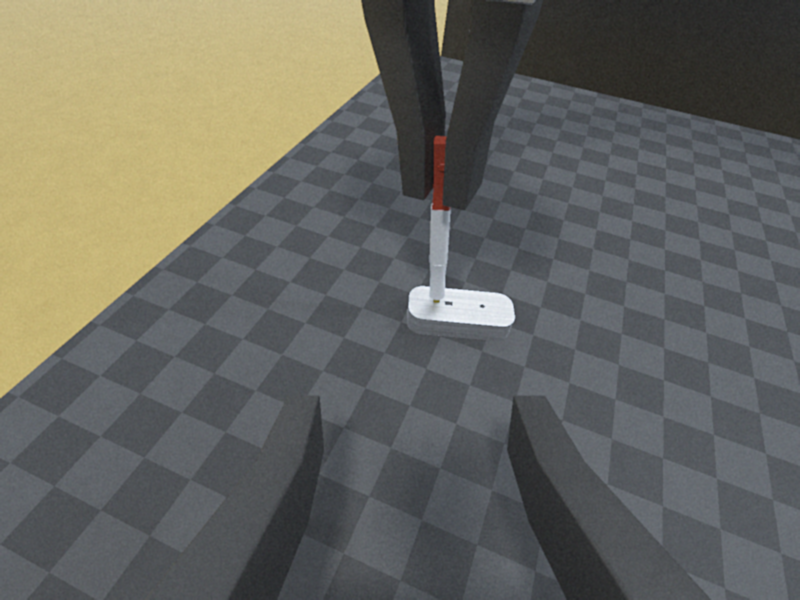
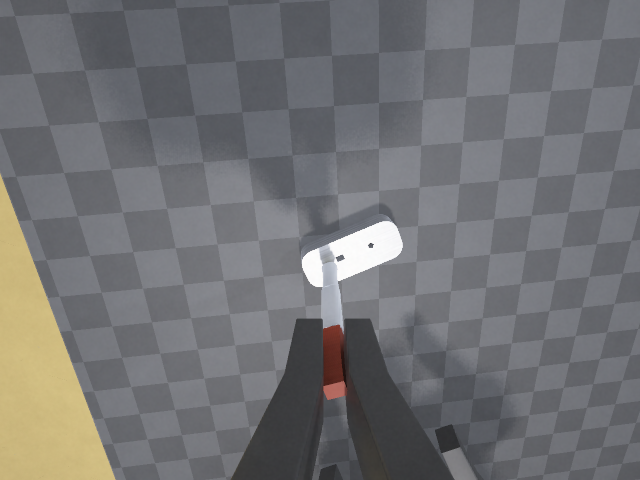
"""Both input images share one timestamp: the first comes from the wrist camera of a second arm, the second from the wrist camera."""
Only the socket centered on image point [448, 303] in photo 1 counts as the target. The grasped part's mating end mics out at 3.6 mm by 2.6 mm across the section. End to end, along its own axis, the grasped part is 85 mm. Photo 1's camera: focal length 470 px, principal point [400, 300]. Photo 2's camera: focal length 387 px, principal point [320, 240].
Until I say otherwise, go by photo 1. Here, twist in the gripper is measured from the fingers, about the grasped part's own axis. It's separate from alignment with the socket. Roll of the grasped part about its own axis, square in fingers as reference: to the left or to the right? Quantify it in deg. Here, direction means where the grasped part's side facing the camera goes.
Hard to tell from this view: probably between 2 degrees left and 36 degrees right. A closer look or another angle would help.
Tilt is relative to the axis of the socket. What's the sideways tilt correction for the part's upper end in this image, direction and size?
Right, 6°
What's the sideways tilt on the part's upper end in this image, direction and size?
Left, 6°
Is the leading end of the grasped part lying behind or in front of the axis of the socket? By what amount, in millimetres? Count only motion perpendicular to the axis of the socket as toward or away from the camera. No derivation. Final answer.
In front, 1.3 mm
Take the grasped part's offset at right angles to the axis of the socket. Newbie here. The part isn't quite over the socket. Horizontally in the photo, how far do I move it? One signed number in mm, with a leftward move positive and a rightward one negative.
-6.1 mm
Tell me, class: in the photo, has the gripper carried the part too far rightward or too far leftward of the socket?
It has carried it too far leftward.
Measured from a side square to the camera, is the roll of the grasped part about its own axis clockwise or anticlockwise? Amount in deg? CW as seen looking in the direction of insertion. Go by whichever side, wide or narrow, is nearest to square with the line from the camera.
Unclear from this view: somewhere between 35 degrees clockwise and 10 degrees anticlockwise. A closer look or another angle would help.
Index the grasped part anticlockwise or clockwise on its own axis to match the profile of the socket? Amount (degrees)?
Hard to tell from this view: somewhere between 4 degrees clockwise and 33 degrees anticlockwise. A closer look or another angle would help.
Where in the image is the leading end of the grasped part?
[436, 301]
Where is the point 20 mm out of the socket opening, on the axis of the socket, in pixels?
[455, 274]
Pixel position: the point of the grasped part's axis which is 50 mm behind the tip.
[440, 219]
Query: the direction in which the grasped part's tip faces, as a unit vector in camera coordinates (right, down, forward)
[0.02, 0.69, 0.72]
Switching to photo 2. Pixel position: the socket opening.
[340, 258]
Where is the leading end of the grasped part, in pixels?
[329, 263]
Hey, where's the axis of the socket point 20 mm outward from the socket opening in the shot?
[346, 276]
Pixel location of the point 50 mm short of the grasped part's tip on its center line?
[332, 322]
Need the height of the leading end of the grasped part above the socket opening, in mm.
0.5 mm
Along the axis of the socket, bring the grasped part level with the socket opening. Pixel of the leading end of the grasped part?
[329, 263]
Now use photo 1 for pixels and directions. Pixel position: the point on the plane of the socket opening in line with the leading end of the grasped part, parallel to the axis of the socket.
[436, 302]
